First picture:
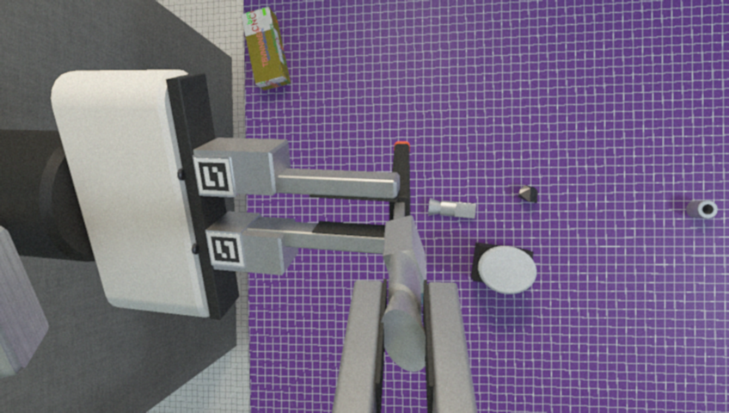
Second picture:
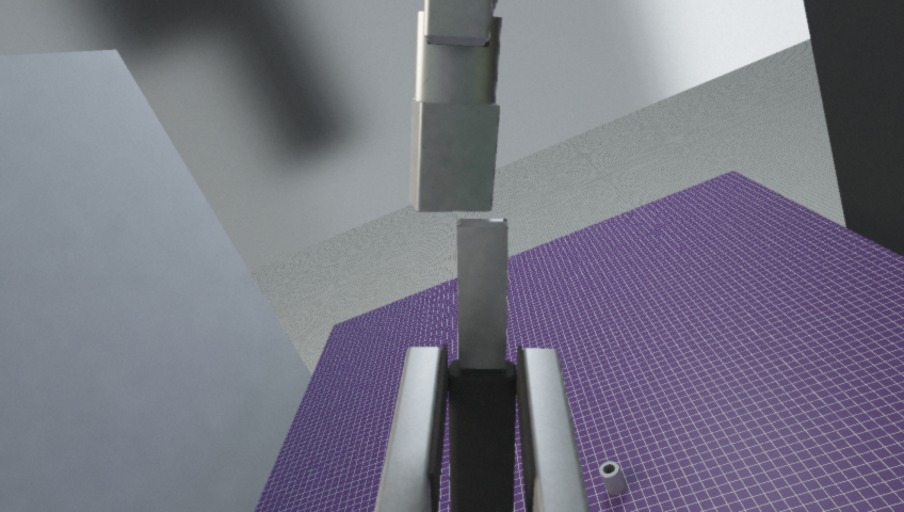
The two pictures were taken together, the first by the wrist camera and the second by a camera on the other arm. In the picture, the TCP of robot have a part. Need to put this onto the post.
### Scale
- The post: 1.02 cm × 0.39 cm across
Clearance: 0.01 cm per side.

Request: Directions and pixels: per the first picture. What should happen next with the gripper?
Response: Tilt the part's rear end 4 deg toward the camera, pivoting on its leading end. Roll it 17 deg clockwise, as seen from its rear end. Shift the part 2.3 mm left and 6.6 mm away from the camera. Then guide it straight on.

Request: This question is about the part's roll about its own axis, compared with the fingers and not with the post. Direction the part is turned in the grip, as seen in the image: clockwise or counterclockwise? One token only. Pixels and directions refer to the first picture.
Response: counterclockwise

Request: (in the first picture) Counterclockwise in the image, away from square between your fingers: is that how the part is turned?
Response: Yes
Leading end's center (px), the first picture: (405, 238)
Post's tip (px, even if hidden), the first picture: (398, 252)
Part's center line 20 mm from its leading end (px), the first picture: (405, 272)
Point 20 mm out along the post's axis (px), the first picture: (396, 284)
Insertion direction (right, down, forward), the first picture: [0.09, -0.39, 0.92]
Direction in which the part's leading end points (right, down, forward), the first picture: [0.09, -0.45, 0.89]
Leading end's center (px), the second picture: (449, 206)
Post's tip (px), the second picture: (482, 220)
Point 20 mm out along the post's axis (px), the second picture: (482, 117)
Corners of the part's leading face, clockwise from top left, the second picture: (408, 201), (479, 200), (492, 211), (416, 212)
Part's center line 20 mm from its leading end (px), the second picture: (455, 105)
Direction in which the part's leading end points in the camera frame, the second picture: [-0.05, 0.94, 0.34]
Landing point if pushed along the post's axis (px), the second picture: (450, 216)
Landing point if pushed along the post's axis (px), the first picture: (405, 235)
